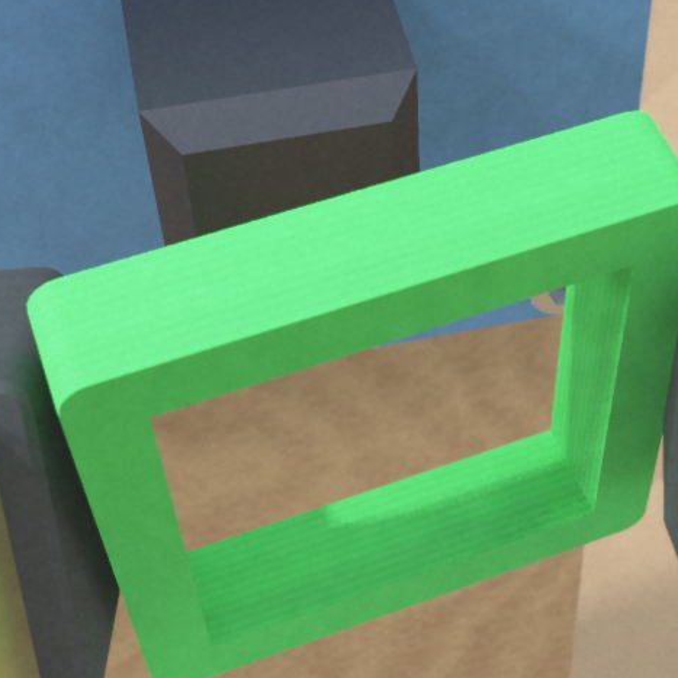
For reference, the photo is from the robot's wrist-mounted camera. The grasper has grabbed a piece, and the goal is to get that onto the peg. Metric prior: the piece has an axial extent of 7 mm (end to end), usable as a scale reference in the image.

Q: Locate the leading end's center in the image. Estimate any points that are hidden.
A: x=363, y=379

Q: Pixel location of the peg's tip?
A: x=295, y=214

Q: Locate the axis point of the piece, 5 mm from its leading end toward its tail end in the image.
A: x=391, y=443

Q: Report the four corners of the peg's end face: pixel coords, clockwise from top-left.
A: x=181, y=154, x=391, y=121, x=397, y=267, x=207, y=300

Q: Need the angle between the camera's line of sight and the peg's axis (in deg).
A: 44°

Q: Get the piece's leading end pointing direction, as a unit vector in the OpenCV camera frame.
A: [-0.36, -0.75, 0.56]

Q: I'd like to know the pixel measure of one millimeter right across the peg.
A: 16.4

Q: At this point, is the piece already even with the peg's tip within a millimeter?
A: no

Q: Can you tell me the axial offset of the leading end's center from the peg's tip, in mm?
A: 7.2 mm

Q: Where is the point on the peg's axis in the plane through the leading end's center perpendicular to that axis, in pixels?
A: x=316, y=298

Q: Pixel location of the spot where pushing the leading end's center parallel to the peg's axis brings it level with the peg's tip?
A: x=342, y=296

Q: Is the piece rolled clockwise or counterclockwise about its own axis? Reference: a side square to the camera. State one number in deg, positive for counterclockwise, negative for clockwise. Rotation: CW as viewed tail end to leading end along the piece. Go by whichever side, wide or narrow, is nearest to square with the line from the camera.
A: -11

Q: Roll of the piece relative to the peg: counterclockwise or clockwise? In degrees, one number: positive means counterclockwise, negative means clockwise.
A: 1

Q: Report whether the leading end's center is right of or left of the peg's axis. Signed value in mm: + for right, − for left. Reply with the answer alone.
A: 1.5

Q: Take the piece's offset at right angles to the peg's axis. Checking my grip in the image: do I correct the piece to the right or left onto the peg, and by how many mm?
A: Left, 1.5 mm

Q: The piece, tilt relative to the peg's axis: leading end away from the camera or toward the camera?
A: toward

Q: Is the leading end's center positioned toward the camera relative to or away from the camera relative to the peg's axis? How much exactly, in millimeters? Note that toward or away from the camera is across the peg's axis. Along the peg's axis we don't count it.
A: away, 8.2 mm

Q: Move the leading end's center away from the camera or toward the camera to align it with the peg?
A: toward

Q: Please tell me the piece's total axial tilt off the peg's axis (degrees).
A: 10°
